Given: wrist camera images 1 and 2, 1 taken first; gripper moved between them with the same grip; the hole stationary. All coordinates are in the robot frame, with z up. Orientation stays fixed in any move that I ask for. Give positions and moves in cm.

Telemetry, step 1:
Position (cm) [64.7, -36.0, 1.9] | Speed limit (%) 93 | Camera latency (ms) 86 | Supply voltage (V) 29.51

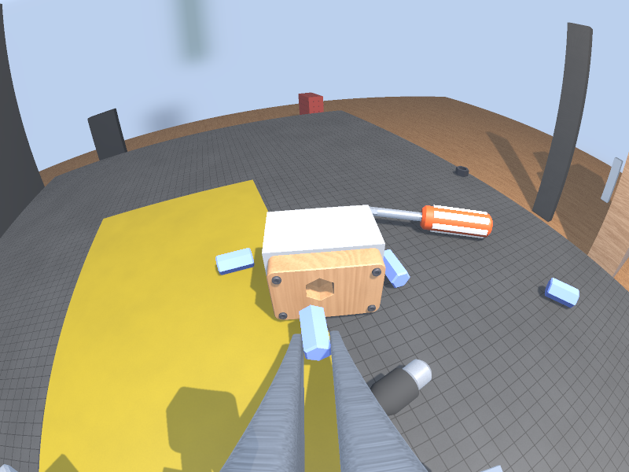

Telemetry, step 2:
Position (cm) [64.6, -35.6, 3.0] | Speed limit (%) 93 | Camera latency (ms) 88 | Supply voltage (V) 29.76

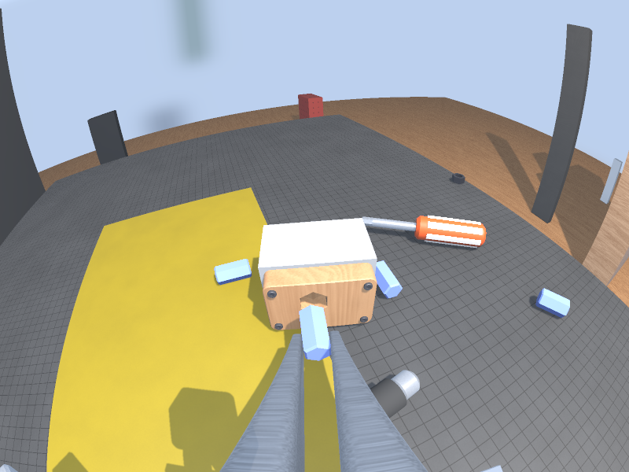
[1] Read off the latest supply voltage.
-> 29.76 V
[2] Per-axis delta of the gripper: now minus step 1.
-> [-0.1, 0.4, 1.1]
